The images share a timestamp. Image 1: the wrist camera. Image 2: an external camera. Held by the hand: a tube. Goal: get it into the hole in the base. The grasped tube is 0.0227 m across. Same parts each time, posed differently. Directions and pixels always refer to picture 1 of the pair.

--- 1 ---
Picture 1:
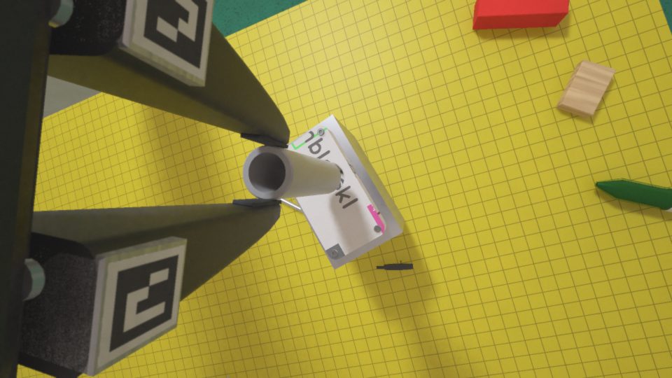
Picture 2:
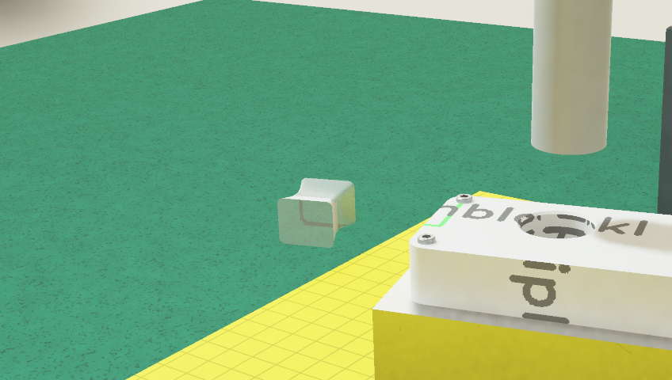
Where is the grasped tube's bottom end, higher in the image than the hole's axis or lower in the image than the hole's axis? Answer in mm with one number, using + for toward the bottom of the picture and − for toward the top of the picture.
0.7

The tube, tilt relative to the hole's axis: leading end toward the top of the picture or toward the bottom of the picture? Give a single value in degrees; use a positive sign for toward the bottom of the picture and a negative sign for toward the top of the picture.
-1

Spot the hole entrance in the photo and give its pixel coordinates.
[329, 178]

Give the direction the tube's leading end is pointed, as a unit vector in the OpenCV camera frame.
[0.23, -0.01, 0.97]

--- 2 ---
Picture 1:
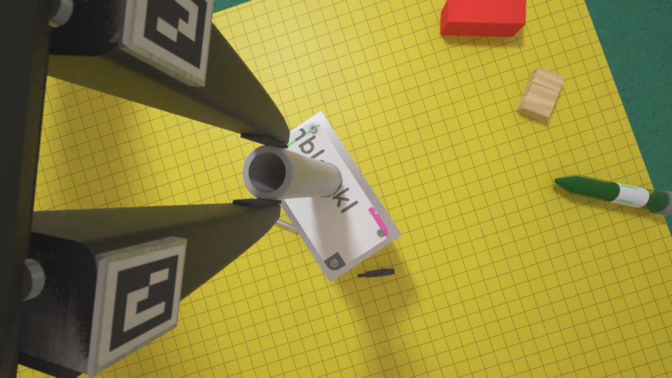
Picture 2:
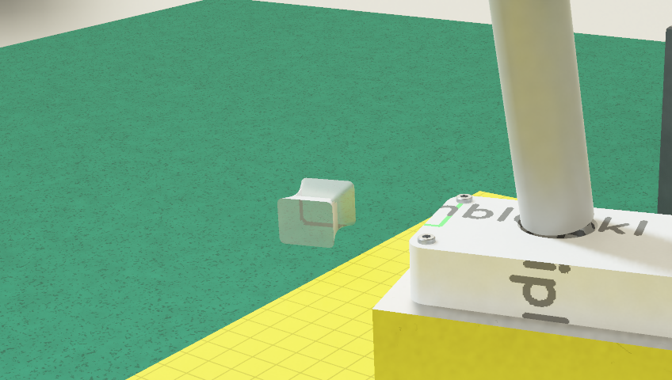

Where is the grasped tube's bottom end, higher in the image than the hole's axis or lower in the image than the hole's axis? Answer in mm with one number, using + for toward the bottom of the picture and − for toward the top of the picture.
-0.1

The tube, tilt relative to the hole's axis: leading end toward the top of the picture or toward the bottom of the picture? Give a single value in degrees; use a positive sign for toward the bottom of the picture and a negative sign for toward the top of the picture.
-1

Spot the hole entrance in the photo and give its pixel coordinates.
[324, 180]

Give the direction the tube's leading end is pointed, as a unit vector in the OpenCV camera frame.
[0.23, 0.00, 0.97]

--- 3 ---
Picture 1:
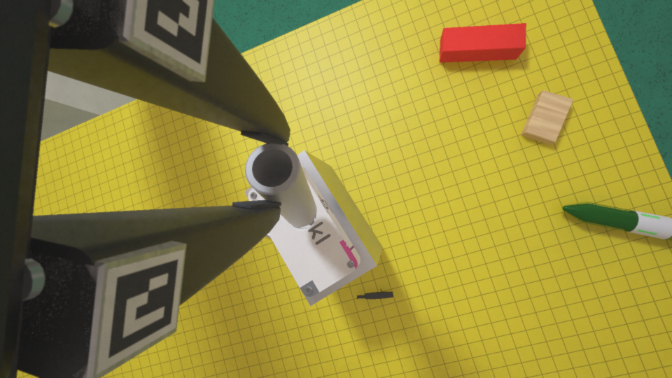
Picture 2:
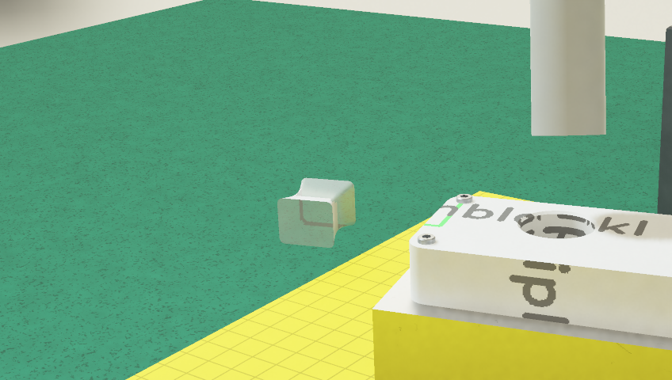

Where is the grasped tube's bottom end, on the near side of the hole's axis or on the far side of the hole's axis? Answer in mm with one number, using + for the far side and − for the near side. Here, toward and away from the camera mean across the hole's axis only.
-7.7

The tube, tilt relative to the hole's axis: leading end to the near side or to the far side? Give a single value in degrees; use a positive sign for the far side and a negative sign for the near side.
11

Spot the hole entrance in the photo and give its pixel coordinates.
[301, 214]

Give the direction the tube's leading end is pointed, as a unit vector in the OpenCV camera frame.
[0.02, 0.27, 0.96]
